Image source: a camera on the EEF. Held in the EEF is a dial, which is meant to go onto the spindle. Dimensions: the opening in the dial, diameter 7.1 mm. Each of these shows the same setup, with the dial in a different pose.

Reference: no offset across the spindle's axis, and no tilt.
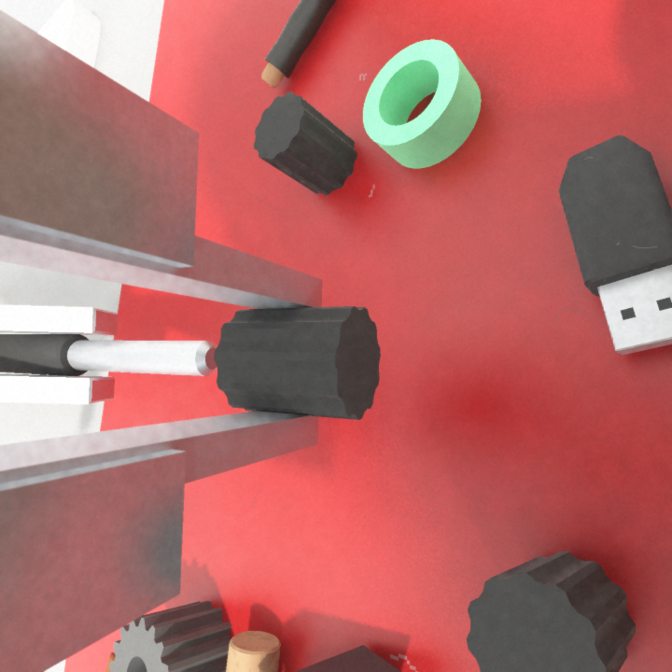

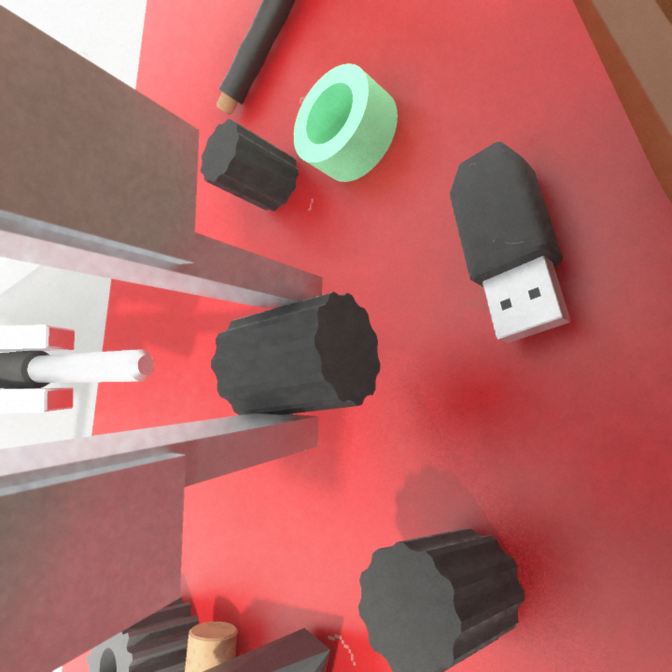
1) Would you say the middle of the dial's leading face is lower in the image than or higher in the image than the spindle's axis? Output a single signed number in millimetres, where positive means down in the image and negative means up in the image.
+1.2

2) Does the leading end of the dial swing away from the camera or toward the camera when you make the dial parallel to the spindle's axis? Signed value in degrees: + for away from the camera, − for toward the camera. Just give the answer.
-6

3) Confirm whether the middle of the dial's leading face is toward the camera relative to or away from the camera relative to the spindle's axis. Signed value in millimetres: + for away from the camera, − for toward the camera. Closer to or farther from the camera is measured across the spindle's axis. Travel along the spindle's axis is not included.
+0.8

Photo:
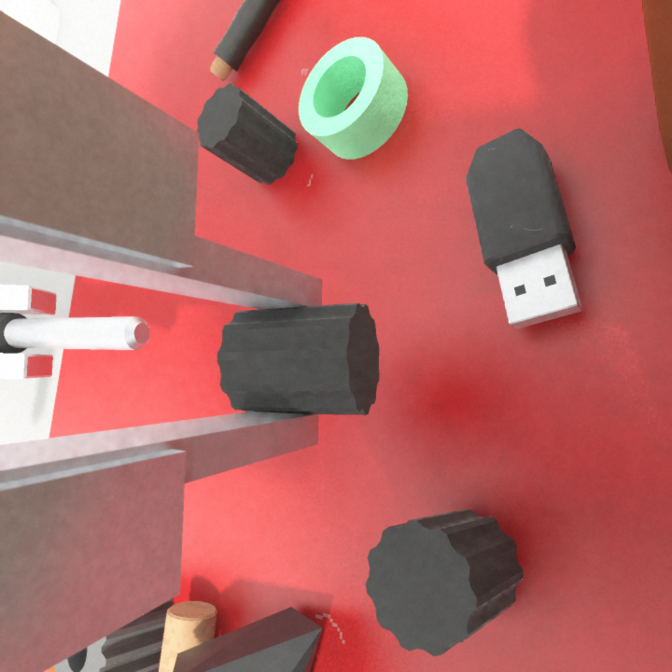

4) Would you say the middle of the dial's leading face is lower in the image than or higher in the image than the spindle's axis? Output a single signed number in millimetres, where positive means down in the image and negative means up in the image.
+5.1

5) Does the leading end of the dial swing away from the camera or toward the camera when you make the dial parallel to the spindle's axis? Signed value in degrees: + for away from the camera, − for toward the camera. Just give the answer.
+3

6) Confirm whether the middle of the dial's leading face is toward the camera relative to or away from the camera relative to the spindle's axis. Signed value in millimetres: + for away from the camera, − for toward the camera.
+0.7

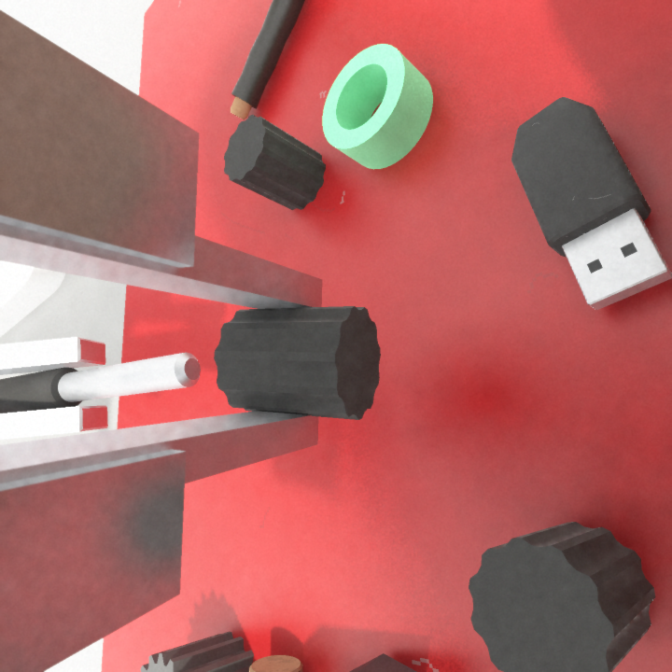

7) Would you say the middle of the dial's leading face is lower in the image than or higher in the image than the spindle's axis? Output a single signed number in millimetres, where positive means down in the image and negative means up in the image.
-0.2

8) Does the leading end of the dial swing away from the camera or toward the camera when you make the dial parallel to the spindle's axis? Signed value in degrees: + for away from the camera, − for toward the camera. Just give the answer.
+2

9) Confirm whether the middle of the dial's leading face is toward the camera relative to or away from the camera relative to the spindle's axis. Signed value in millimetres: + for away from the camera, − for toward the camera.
+1.7

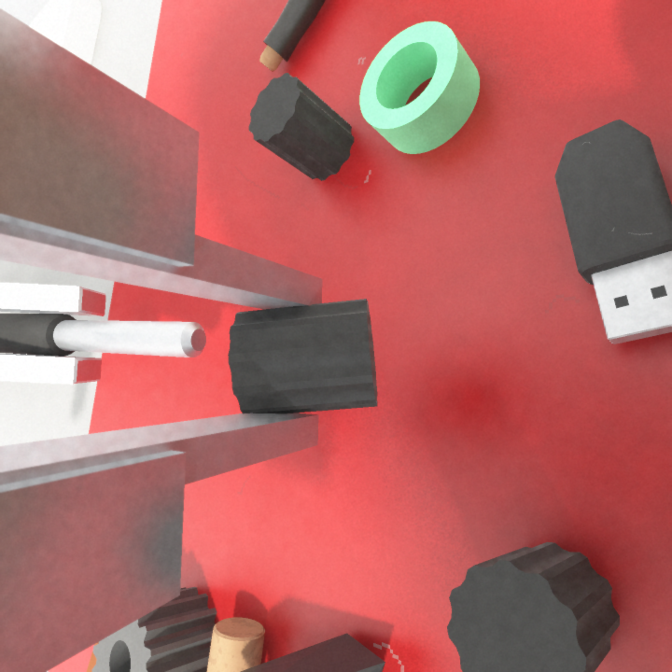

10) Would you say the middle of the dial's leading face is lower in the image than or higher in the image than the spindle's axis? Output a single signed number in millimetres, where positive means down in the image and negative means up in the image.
+3.9

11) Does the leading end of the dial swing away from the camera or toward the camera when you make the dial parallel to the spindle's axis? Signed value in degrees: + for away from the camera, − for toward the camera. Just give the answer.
+19

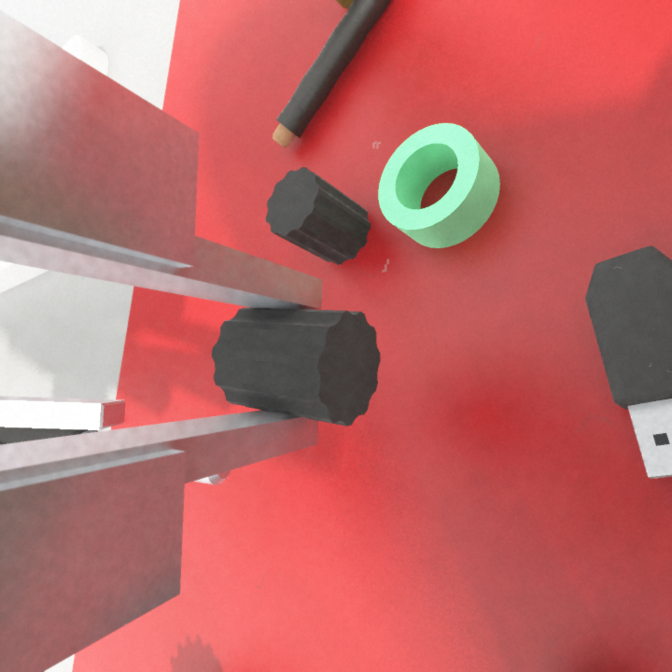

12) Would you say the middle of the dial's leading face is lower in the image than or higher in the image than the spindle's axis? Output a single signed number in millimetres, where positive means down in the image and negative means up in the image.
-20.5

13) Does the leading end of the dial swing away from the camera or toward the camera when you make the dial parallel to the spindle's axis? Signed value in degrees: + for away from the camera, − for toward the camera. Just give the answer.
-7

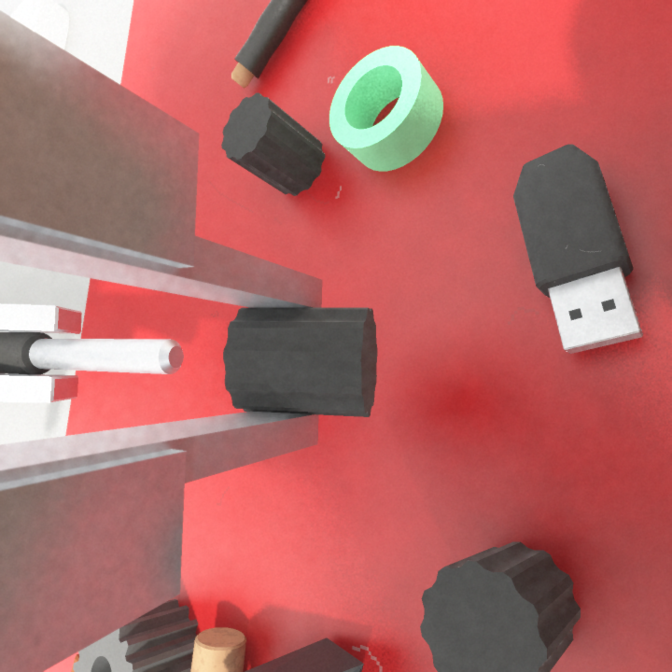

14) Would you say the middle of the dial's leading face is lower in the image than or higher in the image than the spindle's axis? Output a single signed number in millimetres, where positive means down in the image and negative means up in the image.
0.0

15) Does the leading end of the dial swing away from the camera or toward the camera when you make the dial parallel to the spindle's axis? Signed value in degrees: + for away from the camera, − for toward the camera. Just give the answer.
+11

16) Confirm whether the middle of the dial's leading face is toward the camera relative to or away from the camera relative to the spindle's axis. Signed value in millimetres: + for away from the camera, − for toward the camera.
-0.1

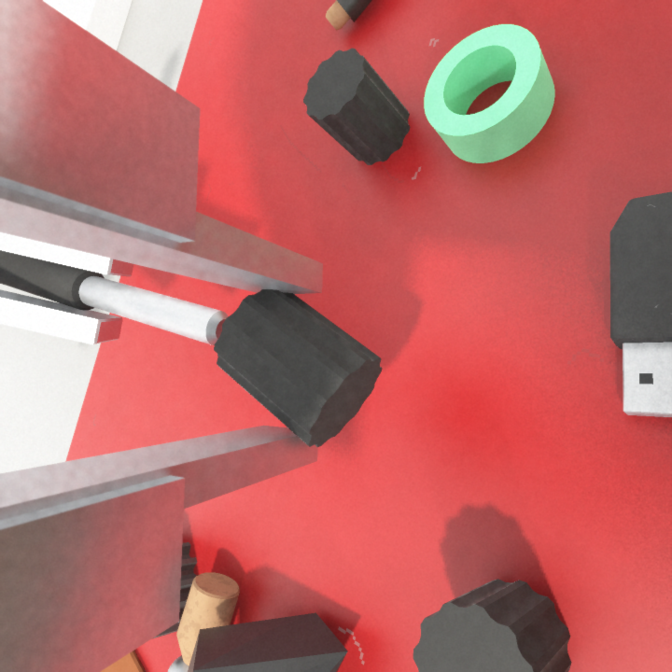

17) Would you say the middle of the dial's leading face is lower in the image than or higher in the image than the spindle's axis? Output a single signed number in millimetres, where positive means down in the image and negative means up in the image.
-1.9

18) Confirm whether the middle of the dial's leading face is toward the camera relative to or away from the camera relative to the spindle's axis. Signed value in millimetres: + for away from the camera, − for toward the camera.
-0.4
